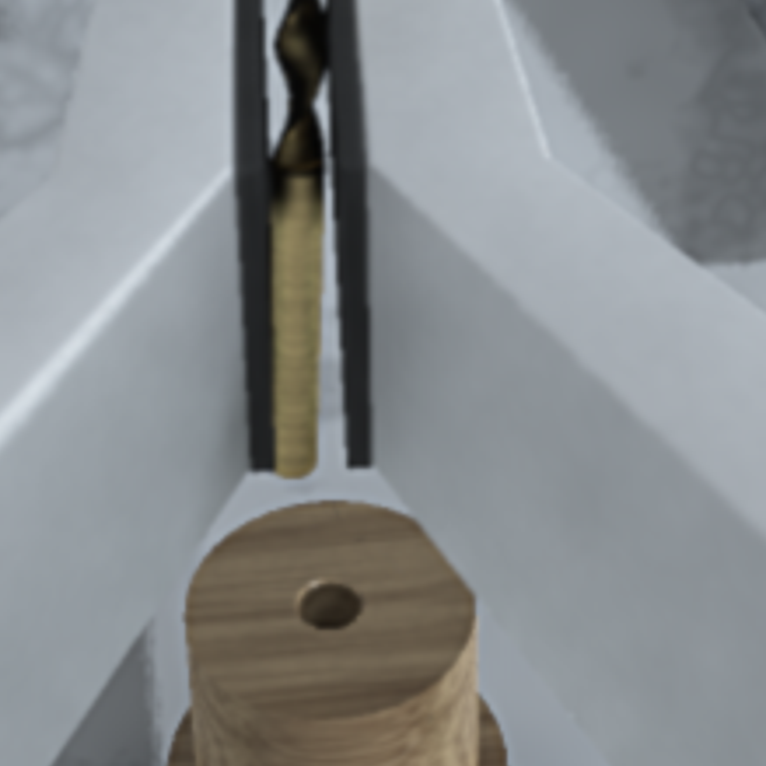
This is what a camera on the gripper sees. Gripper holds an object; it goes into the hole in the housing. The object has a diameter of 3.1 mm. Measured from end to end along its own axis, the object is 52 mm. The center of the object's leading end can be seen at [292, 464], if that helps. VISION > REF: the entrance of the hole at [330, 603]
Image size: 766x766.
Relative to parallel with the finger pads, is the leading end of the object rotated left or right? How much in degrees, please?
left, 3 degrees
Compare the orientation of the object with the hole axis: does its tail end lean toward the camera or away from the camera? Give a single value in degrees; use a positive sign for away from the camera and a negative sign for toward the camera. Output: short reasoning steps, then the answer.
If it were straight, the object would be seen about 48° from end-on
It's seen about 45° from end-on
Its tail end leans 48 - 45 = 3° toward the camera, so its leading end points away from the camera
Final answer: -3
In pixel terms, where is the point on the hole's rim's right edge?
[361, 602]
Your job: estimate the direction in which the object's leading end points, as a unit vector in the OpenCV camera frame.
[-0.02, 0.88, 0.48]
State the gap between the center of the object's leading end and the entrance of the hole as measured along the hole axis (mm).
10.8 mm
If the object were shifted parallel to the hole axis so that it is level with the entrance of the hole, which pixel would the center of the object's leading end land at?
[298, 598]
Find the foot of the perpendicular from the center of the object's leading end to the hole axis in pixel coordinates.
[324, 469]
